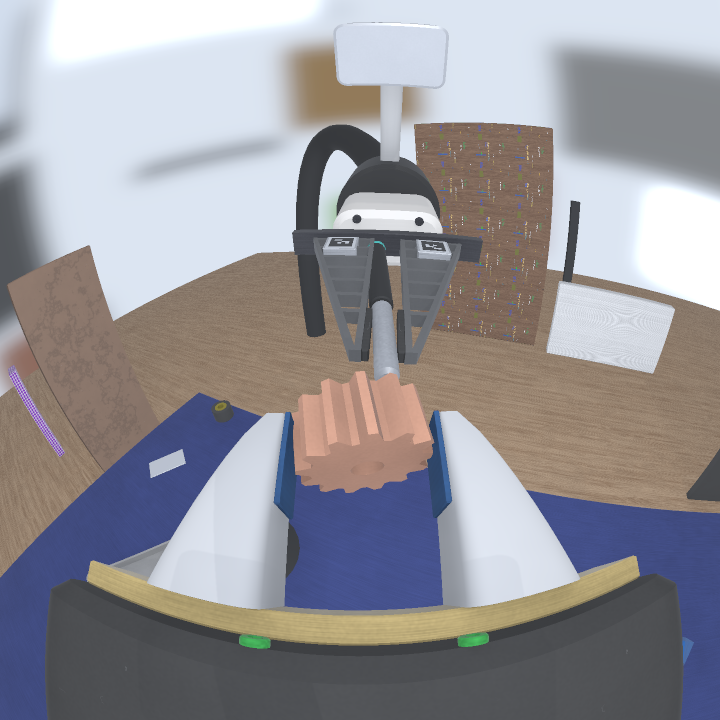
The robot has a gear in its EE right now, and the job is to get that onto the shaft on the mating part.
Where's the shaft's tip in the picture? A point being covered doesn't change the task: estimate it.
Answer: (387, 379)
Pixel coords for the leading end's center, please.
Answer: (356, 413)
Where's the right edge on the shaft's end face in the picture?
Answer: (395, 379)
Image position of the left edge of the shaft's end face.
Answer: (378, 379)
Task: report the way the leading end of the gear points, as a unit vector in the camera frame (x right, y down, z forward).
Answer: [-0.16, -0.73, 0.66]
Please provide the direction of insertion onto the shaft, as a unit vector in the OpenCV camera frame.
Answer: [0.01, -0.69, 0.73]
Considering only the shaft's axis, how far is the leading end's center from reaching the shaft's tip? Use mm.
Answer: 13.3 mm
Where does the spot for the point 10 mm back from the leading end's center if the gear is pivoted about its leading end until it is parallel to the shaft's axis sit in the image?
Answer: (356, 445)
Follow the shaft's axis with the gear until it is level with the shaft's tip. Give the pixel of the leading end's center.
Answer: (357, 377)
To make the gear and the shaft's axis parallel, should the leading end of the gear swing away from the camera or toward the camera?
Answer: Away
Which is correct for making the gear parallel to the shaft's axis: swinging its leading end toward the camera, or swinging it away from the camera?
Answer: Away
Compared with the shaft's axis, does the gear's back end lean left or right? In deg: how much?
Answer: 9 deg right
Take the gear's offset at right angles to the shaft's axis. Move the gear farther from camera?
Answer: Yes
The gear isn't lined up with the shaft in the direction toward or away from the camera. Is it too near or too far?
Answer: Too near
